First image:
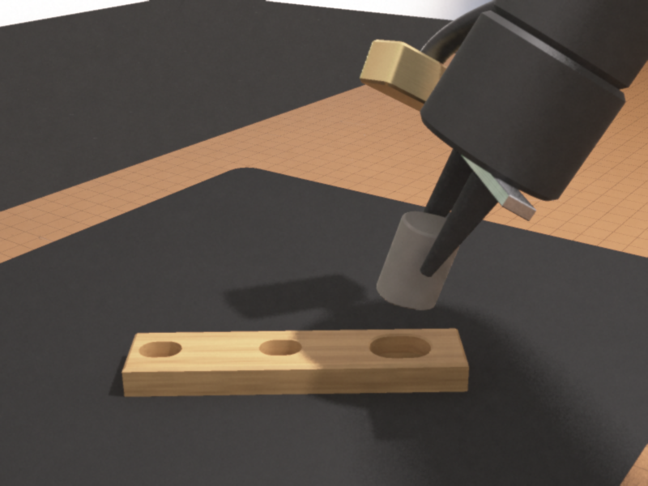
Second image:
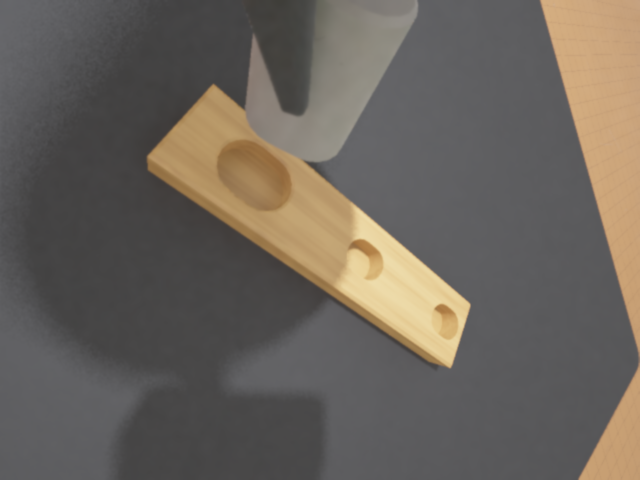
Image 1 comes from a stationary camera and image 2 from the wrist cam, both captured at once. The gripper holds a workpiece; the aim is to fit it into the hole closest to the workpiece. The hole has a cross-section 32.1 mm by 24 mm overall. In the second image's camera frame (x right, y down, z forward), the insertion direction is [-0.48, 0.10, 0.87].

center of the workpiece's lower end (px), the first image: [405, 296]
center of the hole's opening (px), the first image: [400, 345]
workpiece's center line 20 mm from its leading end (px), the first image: [418, 263]
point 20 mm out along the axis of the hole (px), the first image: [401, 311]
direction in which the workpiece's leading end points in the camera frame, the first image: [-0.28, 0.83, 0.48]
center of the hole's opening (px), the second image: [257, 174]
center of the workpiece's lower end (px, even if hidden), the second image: [295, 126]
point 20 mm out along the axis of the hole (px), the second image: [274, 157]
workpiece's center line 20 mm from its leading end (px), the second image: [313, 71]
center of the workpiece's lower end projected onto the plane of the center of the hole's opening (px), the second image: [263, 161]
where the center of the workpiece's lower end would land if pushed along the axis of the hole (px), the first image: [403, 351]
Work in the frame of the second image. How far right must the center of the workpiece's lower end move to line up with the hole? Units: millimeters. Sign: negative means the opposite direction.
-2
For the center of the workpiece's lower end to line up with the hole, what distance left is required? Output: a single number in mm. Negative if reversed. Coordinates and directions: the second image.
2
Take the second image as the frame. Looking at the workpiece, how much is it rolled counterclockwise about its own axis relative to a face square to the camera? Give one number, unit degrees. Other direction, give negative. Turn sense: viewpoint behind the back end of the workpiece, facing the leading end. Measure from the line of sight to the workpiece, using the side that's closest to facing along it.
-8
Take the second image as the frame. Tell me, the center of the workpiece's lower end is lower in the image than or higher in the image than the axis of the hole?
higher
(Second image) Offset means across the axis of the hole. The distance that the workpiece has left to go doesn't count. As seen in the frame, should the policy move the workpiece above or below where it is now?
Below
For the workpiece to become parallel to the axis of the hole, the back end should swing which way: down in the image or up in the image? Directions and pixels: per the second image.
down
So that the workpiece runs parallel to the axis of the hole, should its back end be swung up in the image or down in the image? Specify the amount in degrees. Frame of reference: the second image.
14 deg down
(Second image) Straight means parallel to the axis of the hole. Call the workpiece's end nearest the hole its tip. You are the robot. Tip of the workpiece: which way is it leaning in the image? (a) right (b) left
a
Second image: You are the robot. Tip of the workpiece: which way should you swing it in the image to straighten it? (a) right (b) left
b
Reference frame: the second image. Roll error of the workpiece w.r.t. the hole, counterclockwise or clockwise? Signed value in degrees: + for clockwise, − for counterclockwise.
-5
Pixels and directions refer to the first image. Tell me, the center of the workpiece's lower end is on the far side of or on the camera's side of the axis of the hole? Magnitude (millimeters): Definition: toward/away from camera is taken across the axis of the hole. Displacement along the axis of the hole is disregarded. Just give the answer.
6 mm to the camera's side
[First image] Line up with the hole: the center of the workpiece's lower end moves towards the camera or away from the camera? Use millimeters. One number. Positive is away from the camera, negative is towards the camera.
6
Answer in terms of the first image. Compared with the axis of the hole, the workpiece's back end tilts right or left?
right
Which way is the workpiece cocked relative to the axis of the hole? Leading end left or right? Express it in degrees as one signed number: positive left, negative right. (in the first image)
17
